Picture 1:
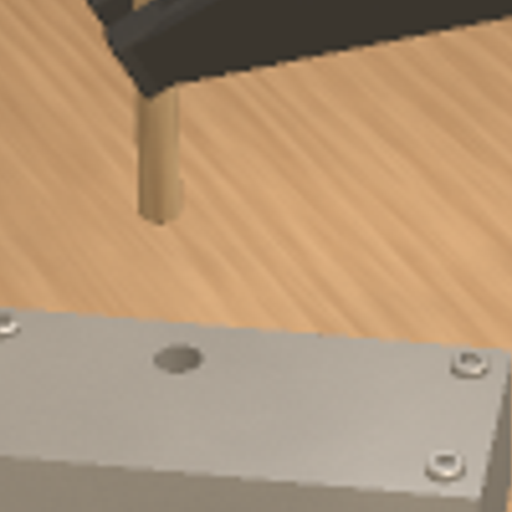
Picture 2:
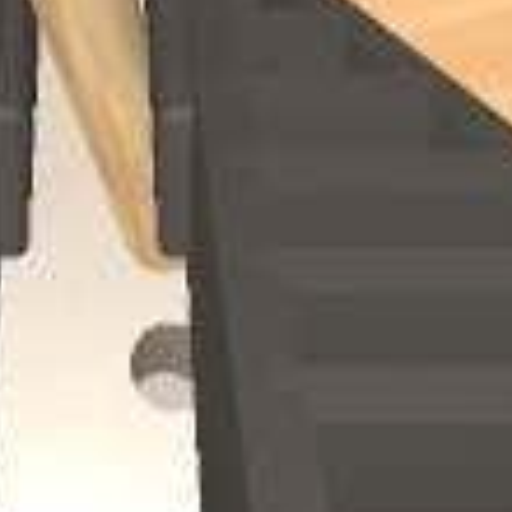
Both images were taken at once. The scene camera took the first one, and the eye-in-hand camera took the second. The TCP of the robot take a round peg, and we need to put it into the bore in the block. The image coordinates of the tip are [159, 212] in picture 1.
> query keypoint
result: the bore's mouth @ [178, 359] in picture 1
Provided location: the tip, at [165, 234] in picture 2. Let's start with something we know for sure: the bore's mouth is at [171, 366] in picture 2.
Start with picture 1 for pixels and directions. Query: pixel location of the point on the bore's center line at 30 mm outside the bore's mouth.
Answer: [167, 180]
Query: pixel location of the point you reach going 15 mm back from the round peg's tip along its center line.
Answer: [158, 128]
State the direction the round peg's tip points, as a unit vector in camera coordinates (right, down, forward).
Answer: [-0.06, 0.74, 0.67]
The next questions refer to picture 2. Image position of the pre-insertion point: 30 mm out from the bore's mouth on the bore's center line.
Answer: [186, 236]
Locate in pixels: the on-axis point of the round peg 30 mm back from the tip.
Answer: [102, 50]
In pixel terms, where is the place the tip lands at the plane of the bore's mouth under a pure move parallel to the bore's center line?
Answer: [155, 346]
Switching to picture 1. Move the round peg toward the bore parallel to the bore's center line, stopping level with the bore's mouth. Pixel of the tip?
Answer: [169, 366]
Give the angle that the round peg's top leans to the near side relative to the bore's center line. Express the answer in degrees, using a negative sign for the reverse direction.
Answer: 9
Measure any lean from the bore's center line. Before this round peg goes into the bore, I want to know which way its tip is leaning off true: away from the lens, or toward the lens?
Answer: Away from the lens
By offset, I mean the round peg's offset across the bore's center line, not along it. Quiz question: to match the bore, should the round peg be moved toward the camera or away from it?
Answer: Away from it
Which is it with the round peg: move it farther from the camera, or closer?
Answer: Move it farther from the camera, 1.6 mm.
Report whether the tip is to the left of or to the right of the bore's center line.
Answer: Left
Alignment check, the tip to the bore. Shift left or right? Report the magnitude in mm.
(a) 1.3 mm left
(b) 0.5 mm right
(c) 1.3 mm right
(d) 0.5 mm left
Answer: c
